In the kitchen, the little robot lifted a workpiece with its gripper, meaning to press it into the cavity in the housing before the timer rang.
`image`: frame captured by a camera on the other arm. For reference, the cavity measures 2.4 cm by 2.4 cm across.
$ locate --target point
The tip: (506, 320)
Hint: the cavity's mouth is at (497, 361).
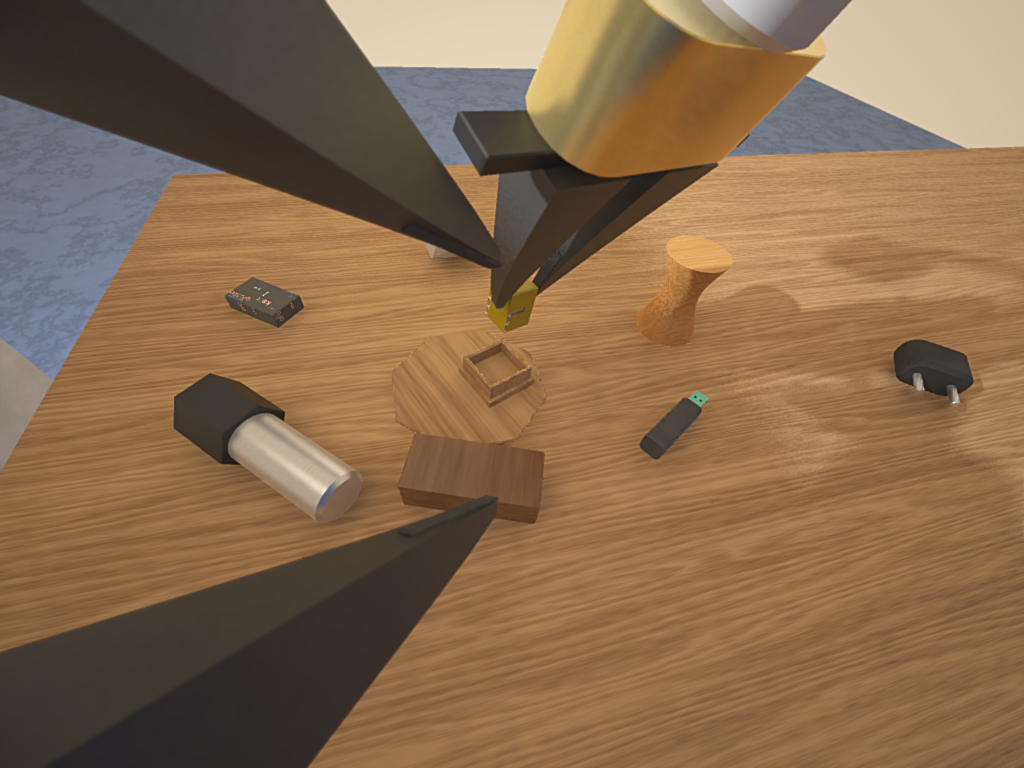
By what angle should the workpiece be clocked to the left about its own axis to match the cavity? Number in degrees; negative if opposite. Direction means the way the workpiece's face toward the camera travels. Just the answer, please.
0
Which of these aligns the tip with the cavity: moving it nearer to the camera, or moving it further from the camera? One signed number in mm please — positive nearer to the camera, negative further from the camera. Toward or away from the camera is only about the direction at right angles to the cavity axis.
7
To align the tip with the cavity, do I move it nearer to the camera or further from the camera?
nearer
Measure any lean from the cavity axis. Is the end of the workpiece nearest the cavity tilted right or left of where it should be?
left
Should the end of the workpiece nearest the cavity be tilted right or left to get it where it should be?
right
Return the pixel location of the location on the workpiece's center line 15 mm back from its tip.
(511, 298)
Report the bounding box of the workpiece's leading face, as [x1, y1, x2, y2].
[486, 308, 525, 333]
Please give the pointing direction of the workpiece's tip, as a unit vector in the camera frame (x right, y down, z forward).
[-0.19, 0.64, 0.74]
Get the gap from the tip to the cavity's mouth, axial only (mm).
26 mm
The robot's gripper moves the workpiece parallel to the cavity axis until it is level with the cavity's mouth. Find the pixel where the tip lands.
(503, 353)
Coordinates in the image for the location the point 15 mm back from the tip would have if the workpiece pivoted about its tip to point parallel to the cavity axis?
(508, 298)
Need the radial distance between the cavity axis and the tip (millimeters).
8 mm
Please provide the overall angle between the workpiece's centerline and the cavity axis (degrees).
7°
